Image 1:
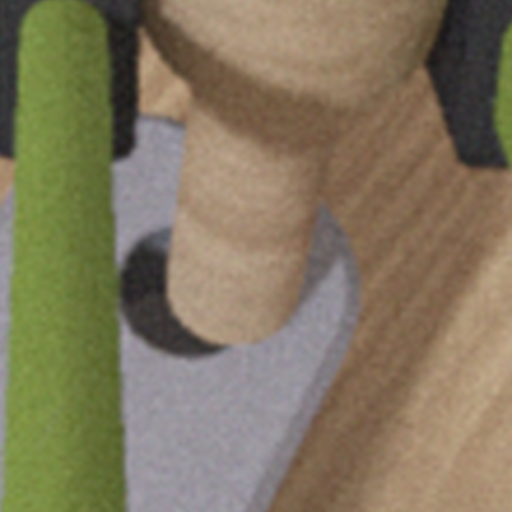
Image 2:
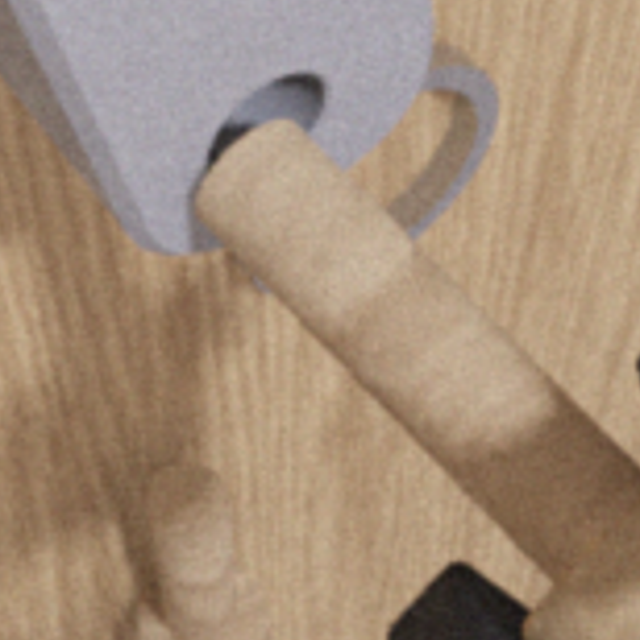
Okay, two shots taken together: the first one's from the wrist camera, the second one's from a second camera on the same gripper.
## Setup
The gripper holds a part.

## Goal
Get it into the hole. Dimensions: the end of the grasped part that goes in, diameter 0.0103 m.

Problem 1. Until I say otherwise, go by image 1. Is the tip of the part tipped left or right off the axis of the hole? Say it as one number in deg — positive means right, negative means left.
4
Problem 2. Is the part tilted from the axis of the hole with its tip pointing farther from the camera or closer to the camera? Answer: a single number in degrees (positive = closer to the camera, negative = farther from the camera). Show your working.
Tip at (232,284)
30 mm back along its center line: (270,79)
If it were straight, that would be at (289,125)
The difference has a component of 38.7 px farther from the camera
At about 13.63 px/mm, that's 38.7 / 13.63 = 2.8 mm
Its back end leans asin(2.8 / 30) = 5° that way, so its tip points closer to the camera
Answer: 5
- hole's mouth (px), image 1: (187,287)
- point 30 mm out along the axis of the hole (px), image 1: (236,129)
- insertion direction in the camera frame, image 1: [-0.05, 0.50, 0.86]
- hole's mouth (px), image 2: (270,131)
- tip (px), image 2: (248,171)
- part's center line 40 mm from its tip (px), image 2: (618,546)
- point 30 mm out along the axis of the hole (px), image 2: (517,417)
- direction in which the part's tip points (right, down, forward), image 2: [-0.67, -0.70, 0.25]
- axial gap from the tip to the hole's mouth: 0.8 mm
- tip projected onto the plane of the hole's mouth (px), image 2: (242,164)
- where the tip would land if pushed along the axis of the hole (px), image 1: (231,288)
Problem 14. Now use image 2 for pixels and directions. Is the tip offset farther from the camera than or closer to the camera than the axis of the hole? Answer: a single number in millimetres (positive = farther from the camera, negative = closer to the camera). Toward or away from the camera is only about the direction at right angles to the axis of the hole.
1.1
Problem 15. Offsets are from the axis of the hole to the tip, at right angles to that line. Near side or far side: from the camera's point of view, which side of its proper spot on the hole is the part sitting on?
Far side
